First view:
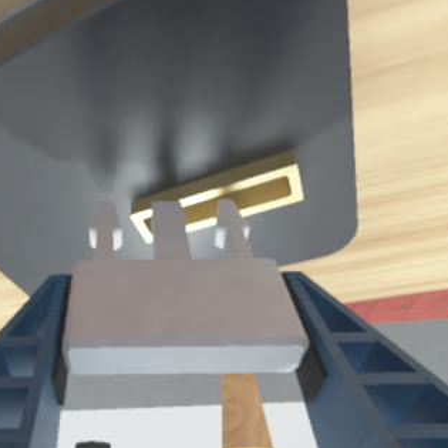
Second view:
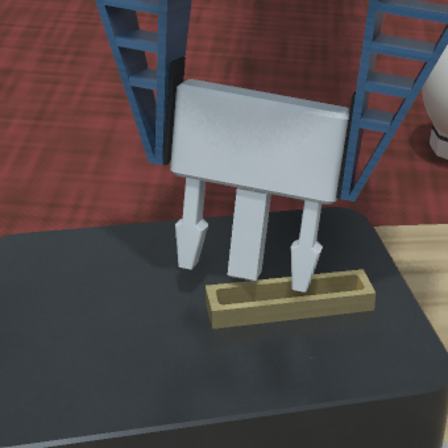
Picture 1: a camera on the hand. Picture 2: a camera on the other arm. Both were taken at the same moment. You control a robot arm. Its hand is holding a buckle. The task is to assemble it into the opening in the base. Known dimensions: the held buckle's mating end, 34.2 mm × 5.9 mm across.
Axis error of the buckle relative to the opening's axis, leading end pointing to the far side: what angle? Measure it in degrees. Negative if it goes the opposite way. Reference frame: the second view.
-10

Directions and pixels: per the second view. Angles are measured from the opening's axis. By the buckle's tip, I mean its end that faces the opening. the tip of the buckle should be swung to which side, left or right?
right

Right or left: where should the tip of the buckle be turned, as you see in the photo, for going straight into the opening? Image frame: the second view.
right

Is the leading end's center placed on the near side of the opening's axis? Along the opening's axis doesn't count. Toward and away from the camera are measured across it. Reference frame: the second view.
no

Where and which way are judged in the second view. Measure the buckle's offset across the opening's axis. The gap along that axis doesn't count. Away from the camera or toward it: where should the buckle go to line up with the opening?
Toward it

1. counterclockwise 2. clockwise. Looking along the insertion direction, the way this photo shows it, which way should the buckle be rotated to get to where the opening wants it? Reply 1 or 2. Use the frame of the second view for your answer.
1
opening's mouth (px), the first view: (213, 208)
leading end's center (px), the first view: (165, 211)
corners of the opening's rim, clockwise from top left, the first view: (140, 219), (288, 174), (293, 196), (151, 236)
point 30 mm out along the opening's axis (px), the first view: (223, 316)
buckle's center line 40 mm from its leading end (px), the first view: (182, 347)
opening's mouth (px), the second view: (290, 289)
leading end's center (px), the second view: (244, 275)
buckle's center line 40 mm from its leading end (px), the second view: (264, 107)
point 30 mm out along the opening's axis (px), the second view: (294, 174)
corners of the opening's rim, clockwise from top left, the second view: (214, 289), (357, 274), (365, 289), (219, 305)
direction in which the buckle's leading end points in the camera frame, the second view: [-0.15, 0.90, 0.40]
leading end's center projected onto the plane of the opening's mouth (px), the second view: (244, 281)
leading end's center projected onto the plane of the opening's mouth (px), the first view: (165, 205)

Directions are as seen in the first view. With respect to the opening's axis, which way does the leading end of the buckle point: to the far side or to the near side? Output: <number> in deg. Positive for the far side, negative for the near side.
10

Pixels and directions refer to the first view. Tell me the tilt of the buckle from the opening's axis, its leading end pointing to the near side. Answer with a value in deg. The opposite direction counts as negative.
-10

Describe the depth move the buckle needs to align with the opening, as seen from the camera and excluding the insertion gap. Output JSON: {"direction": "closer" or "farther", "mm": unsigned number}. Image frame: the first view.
{"direction": "farther", "mm": 1.9}
